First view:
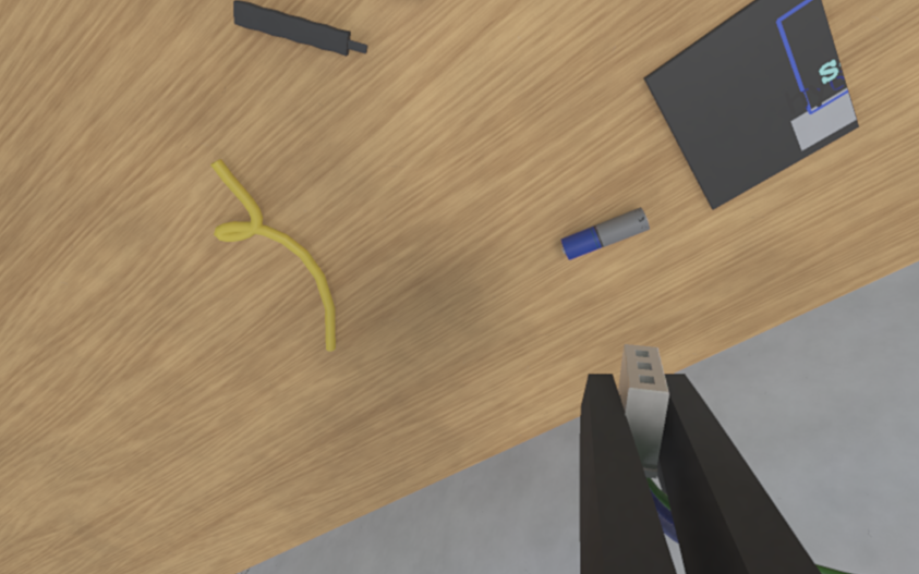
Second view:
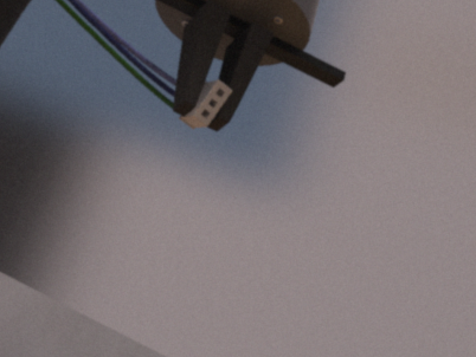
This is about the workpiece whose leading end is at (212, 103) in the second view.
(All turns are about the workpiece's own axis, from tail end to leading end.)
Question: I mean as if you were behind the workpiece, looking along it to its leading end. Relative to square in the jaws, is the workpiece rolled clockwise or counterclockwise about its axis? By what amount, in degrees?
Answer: counterclockwise, 12 degrees
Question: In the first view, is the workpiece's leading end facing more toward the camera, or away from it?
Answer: toward
